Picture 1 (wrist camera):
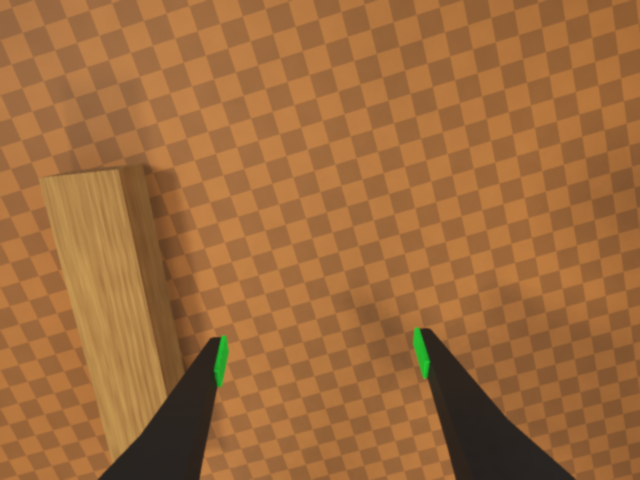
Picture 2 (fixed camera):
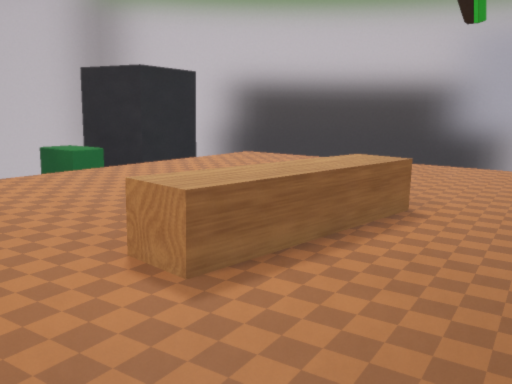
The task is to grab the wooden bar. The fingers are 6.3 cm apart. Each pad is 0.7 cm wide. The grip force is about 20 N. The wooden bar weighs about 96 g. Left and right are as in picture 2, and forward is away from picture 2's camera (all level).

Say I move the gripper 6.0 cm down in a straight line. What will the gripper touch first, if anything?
Nothing
